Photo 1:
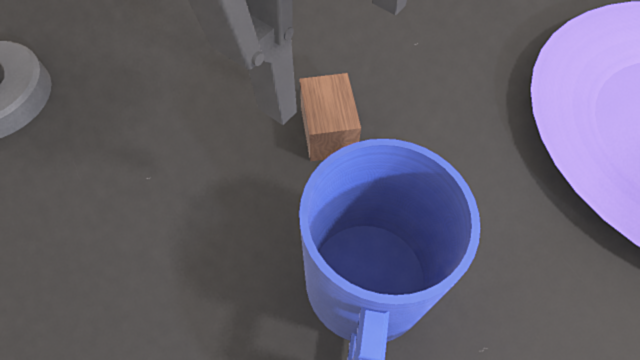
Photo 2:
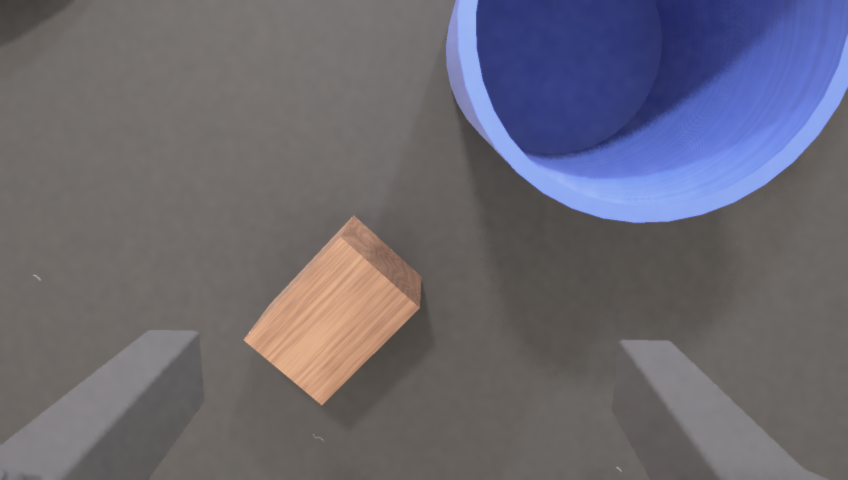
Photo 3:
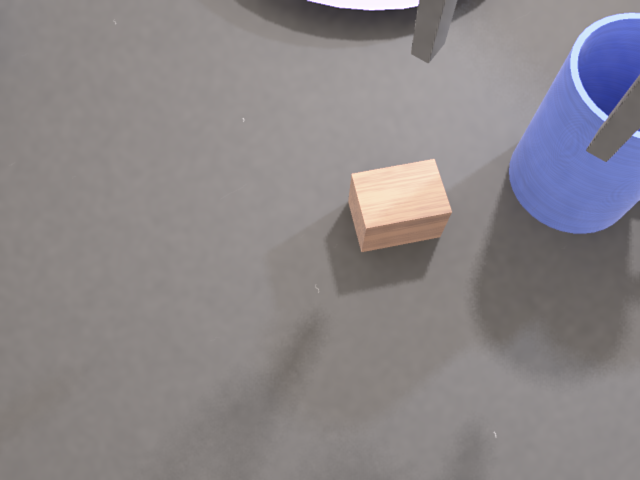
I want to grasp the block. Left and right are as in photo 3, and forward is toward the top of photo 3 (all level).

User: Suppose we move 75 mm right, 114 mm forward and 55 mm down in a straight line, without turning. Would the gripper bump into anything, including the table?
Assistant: Yes.
